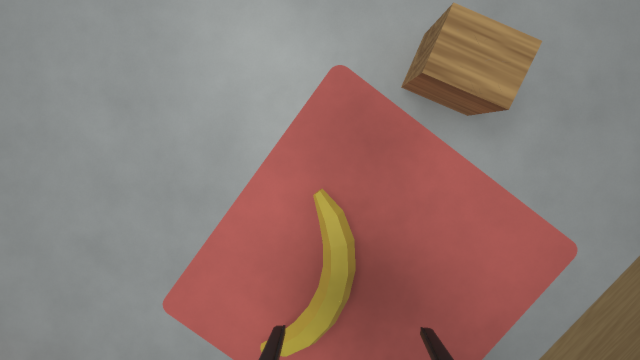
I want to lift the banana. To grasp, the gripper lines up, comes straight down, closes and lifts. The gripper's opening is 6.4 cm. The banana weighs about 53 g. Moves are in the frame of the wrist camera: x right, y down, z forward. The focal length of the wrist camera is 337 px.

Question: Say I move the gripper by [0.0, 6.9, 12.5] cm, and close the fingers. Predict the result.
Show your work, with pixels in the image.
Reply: Open fingertips: [300, 345] and [376, 346]
Their height above the table: 0.5 cm
Way in: a finger hits the banana at [294, 352].
Answer: A finger hits the banana on the way in.

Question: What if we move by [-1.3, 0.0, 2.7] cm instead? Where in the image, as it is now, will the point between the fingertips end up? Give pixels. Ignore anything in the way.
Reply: [324, 308]

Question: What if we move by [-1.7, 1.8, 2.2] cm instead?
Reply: [317, 344]

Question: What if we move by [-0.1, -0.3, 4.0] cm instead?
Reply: [343, 295]

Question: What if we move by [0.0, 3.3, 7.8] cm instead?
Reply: [341, 327]

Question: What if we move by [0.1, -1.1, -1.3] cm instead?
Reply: [358, 316]
